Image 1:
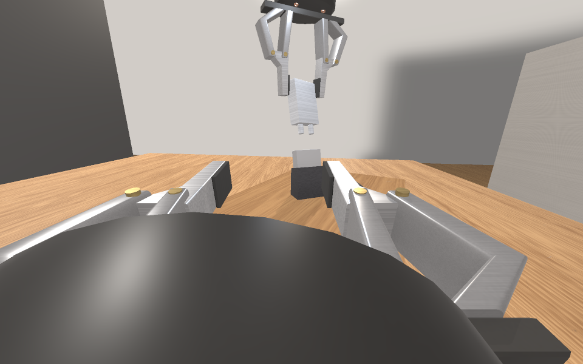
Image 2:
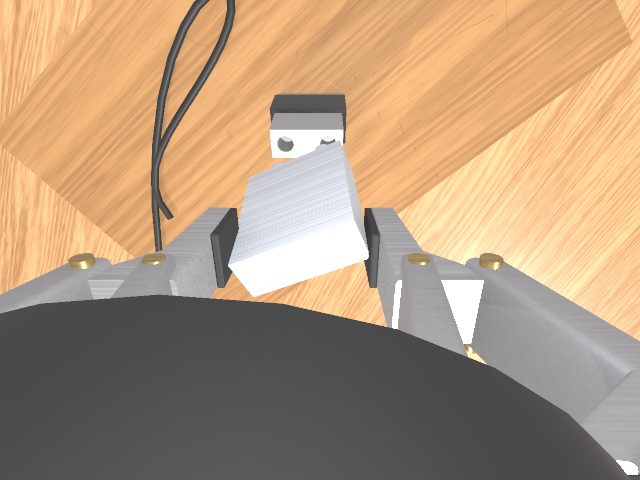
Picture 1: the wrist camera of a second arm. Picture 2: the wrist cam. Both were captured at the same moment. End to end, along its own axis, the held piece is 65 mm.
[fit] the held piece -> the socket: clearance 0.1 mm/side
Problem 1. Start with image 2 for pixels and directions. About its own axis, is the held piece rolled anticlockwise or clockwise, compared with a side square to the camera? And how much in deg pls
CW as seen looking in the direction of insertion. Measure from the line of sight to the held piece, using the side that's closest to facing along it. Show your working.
Across its leading end, its midline runs from (272, 172) to (331, 148)
Square to the camera, that would run from (269, 159) to (333, 161)
So it's rolled about 26° anticlockwise
Answer: Anticlockwise, 26 deg

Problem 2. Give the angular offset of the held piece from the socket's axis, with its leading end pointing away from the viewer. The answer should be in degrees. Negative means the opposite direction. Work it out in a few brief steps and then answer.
If it were straight, the held piece would be seen about 26° from end-on
It's seen about 26° from end-on
Its back end leans 26 - 26 = 0°
Answer: 0

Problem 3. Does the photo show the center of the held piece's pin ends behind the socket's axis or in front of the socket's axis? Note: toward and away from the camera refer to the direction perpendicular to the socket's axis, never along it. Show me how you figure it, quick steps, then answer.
Image 2: leading end at (301, 160), socket at (306, 144)
Image 1: leading end at (306, 134), socket at (306, 149)
Let g be the gap along the axis, d the offset away from image 2's camera, and s the offset to the right in image 2
s ≈ -1.5 mm
In image 2 it looks 6.9 mm out along the axis: 0.4 g + 0.92 d + 0.01 s = 6.9
In image 1 it looks 20.6 mm out along the axis: 1.0 g - 0.07 d + 0.02 s = 20.6
Solving: g = 20.5 mm, d = -1.4 mm
Answer: In front

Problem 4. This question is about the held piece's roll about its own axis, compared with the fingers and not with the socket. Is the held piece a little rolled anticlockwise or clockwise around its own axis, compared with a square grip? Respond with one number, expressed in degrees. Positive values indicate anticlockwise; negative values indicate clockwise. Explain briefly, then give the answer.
Across its leading end, its midline runs from (272, 172) to (331, 148)
Square in the fingers, that would run from (269, 161) to (333, 159)
So it's rolled about 23° anticlockwise
Answer: 23

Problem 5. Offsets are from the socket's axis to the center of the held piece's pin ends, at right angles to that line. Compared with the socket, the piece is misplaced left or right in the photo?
Left

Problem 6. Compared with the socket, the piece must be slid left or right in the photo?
Right

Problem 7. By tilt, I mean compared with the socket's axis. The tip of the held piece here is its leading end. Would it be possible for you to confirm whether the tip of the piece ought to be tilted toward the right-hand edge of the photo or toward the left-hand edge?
It ought to be tilted toward the right-hand edge.

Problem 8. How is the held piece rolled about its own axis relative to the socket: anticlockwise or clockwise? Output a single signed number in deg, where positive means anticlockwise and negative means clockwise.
23

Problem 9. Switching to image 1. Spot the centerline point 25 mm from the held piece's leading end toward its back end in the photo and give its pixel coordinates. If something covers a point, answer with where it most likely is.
(304, 114)

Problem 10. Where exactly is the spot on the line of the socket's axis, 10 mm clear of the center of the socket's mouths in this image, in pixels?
(305, 142)

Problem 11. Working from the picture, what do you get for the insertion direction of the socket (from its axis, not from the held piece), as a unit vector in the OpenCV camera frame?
[0.07, 0.99, 0.07]

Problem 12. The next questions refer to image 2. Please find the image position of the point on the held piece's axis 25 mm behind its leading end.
(301, 190)

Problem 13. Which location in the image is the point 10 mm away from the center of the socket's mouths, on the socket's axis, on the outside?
(305, 153)

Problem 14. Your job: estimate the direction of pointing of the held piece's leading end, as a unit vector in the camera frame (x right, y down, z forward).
[-0.05, -0.63, 0.78]

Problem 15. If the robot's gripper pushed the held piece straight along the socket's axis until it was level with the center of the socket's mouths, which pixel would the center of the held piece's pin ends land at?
(303, 141)

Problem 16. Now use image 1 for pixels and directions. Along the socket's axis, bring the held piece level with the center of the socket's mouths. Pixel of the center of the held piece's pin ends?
(307, 149)
